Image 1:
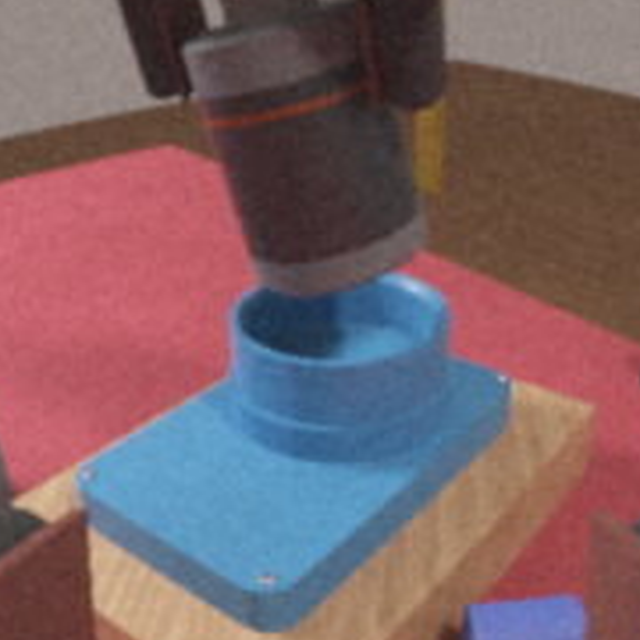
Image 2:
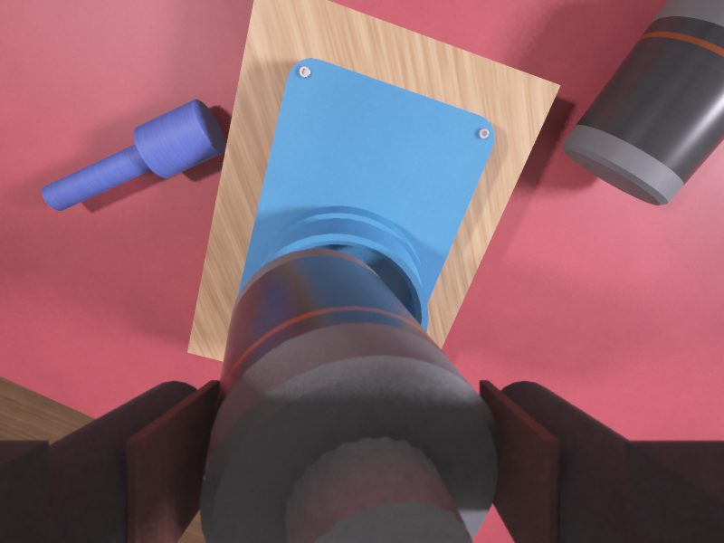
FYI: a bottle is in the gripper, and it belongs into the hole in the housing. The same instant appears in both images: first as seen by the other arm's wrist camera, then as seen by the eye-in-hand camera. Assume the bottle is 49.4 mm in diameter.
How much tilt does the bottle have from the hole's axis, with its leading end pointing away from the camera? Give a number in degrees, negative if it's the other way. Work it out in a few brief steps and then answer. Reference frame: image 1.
If it were straight, the bottle would be seen about 68° from end-on
It's seen about 68° from end-on
Its rear end leans 68 - 68 = 0°
Answer: 0
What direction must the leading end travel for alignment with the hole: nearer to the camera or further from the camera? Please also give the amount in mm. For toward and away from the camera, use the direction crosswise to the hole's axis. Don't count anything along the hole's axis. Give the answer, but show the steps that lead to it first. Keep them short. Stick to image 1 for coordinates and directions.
Image 1: leading end at (342, 256), hole at (340, 310)
Image 2: leading end at (314, 324), hole at (336, 321)
Let g be the gap along the axis, d the offset away from image 1's camera, and s the offset to the right in image 1
s ≈ 1.0 mm
In image 1 it looks 15.0 mm out along the axis: 0.9 g + 0.44 d = 15.0
In image 2 it looks 1.8 mm out along the axis: 0.49 g + 0.78 d + 0.4 s = 1.8
Solving: g = 22.8 mm, d = -12.5 mm
Answer: further, 12.5 mm
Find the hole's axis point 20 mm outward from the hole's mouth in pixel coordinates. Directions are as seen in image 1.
(338, 249)
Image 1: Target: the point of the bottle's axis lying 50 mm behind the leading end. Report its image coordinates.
(293, 85)
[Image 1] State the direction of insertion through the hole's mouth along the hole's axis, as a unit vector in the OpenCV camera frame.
[0.01, 0.90, 0.43]
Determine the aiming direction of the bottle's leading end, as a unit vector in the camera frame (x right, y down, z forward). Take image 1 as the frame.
[0.25, 0.87, 0.43]
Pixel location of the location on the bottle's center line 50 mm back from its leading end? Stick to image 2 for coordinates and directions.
(343, 427)
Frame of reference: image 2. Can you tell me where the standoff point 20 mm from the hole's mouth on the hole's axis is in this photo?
(333, 351)
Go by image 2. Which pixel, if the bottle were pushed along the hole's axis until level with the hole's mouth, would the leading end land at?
(321, 293)
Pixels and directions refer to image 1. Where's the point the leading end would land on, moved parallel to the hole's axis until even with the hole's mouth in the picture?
(344, 329)
